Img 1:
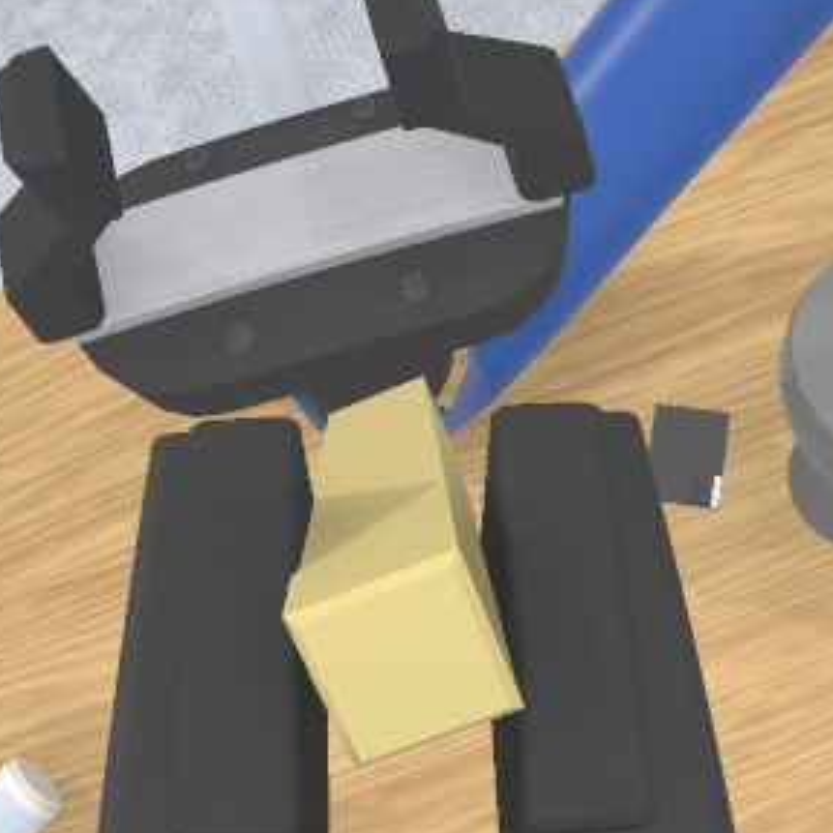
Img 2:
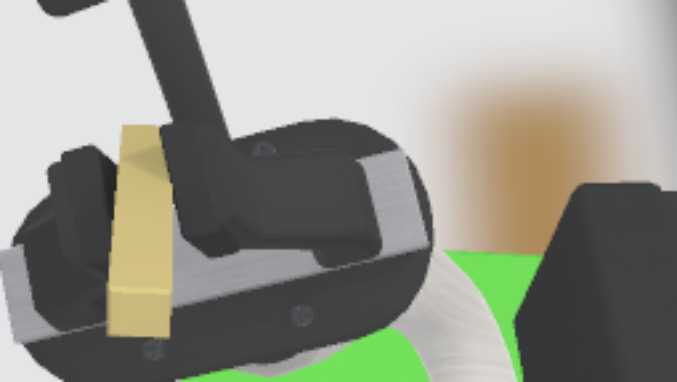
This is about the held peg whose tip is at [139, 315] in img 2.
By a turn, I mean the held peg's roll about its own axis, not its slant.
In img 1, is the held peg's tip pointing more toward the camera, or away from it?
Away
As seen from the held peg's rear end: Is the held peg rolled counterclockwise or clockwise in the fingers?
Counterclockwise
